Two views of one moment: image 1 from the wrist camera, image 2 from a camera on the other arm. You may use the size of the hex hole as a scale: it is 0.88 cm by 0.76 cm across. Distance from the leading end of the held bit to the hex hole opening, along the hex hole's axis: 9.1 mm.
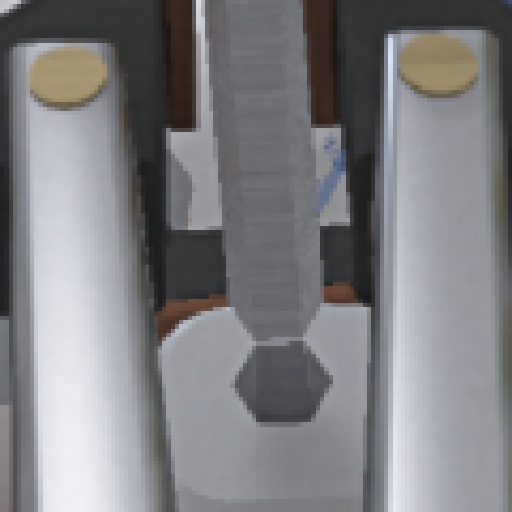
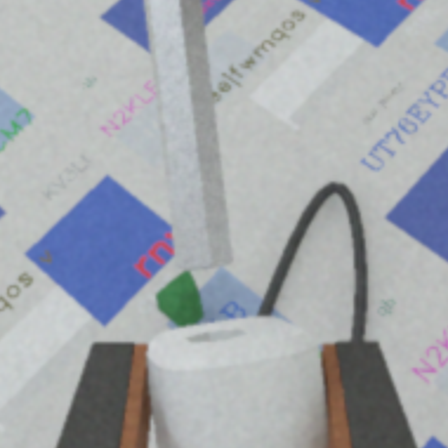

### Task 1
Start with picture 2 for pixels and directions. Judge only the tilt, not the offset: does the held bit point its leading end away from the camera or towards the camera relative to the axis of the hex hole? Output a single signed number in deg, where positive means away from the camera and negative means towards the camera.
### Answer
0
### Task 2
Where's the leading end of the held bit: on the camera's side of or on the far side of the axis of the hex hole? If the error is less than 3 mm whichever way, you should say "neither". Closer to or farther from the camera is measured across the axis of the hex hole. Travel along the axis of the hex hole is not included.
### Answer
neither
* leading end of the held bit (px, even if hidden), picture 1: (276, 306)
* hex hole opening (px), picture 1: (282, 382)
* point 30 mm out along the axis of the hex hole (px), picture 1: (264, 131)
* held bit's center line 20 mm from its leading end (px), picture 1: (264, 136)
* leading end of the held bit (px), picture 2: (204, 267)
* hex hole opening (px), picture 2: (216, 335)
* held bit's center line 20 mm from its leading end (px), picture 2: (186, 116)
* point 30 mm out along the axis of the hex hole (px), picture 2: (188, 109)
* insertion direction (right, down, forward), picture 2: [0.12, 0.99, -0.04]
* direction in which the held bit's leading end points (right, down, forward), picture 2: [0.12, 0.99, -0.03]
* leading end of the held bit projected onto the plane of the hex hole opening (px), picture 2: (213, 336)
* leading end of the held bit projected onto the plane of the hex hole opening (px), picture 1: (281, 378)
